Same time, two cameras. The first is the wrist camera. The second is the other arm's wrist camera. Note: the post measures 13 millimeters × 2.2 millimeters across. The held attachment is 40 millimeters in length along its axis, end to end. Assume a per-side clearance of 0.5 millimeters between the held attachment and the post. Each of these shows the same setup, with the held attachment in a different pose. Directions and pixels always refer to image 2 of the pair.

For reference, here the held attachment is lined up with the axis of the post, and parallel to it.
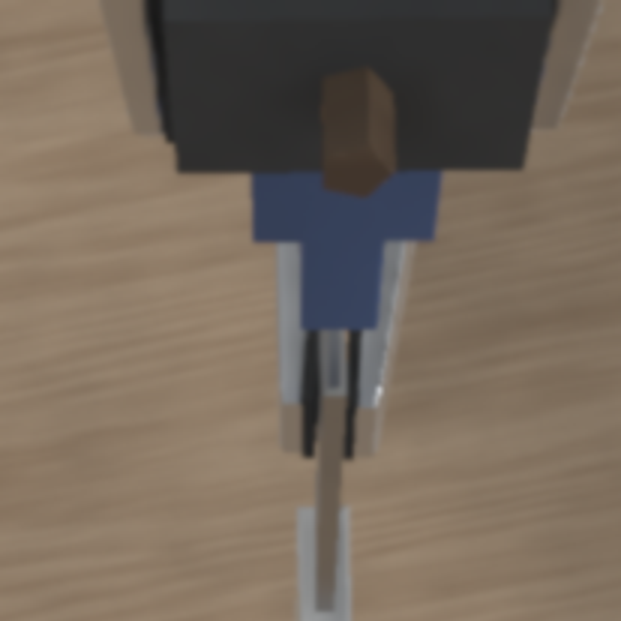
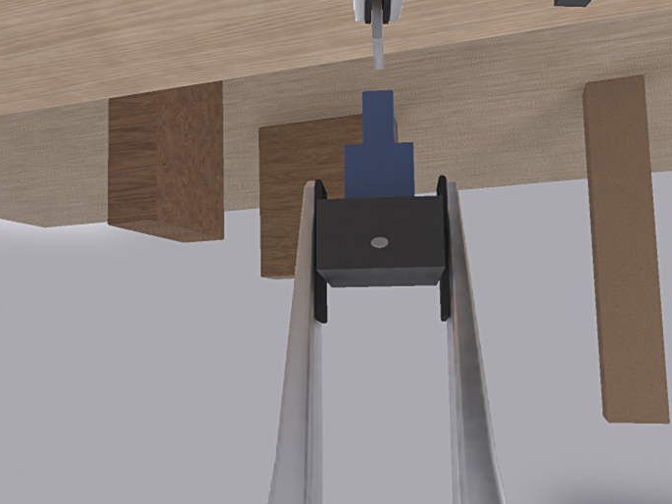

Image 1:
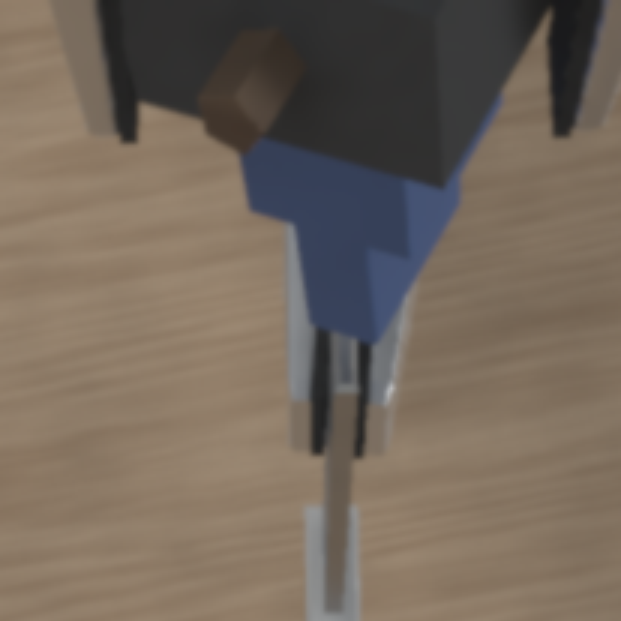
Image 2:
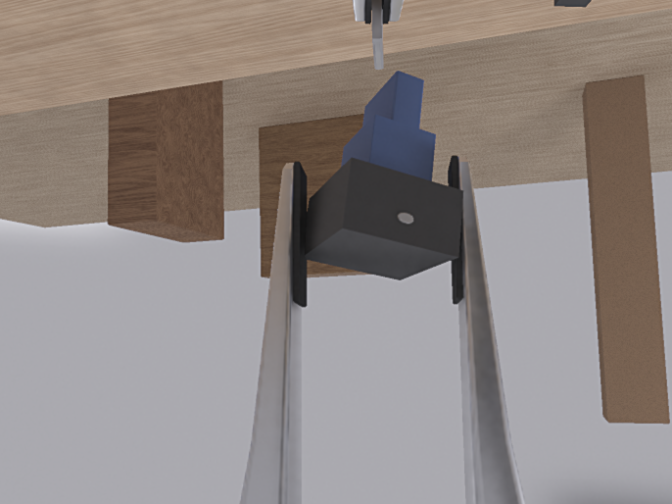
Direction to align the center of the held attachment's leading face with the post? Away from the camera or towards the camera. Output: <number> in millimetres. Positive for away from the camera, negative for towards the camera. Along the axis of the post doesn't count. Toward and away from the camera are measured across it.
0
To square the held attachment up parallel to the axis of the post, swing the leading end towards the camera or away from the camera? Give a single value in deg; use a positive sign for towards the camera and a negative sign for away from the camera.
+6
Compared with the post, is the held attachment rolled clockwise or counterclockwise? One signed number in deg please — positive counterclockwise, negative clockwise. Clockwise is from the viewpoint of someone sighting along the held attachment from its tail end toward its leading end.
-27
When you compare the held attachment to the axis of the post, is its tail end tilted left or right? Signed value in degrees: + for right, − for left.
-7
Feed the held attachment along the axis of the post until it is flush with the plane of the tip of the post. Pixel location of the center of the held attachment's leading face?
(392, 55)

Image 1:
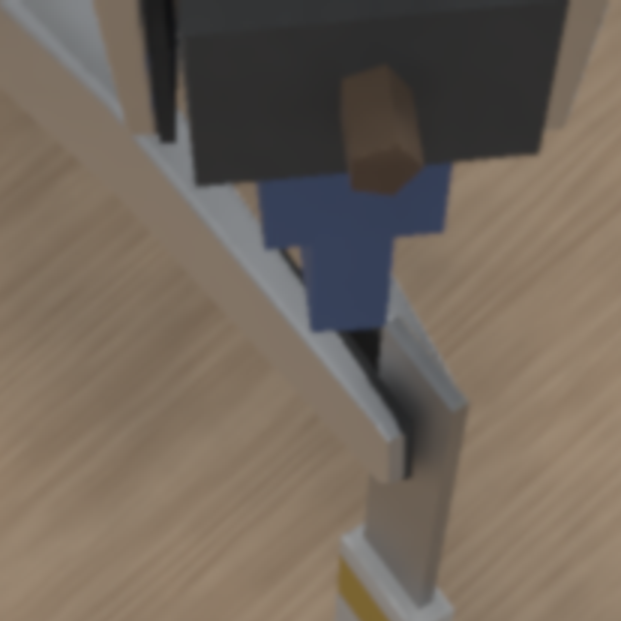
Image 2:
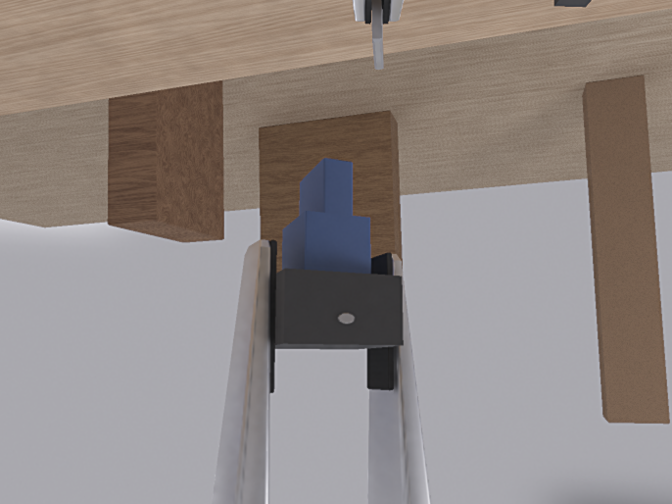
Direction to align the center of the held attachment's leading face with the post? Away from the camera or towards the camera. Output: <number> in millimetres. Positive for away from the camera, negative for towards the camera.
-1
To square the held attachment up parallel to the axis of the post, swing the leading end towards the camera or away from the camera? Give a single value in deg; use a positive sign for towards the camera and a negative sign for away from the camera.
0
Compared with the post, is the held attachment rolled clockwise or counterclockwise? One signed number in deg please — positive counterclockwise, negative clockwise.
-27
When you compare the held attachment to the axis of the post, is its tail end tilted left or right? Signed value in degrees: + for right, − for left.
0
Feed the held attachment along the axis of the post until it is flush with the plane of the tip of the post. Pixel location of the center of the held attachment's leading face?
(324, 60)
